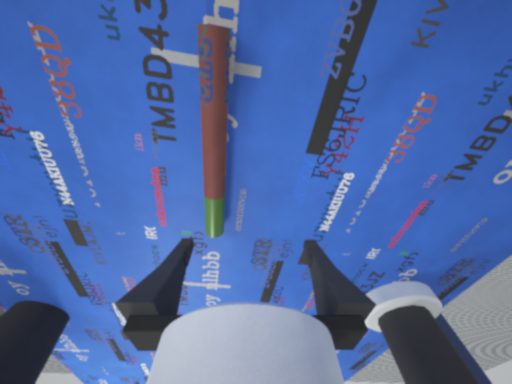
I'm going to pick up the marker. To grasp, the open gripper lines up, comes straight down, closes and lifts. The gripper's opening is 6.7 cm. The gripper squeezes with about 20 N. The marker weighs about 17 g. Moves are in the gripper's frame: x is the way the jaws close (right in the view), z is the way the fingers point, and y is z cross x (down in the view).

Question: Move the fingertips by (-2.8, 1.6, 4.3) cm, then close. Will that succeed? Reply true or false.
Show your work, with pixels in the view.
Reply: Open fingertips: (174, 214) and (255, 215)
Their height above the table: 0.8 cm
Way in: clear.
The fingers overlap it by 0.8 cm from their tips.
Width at the pads: 1.6 cm
Once gripped, the pads press on it about 5° from head-on.
Weight: about 17 g
Center of mass: (214, 158), 5.1 cm horizontally from the middle of where it's gripped
The pads can hold that.
Answer: true

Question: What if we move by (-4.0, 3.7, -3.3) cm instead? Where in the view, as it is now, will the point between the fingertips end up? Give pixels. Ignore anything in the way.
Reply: (176, 329)

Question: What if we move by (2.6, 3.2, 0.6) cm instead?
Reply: (284, 265)

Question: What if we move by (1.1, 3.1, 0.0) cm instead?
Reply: (263, 272)

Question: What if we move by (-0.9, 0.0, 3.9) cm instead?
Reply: (238, 203)
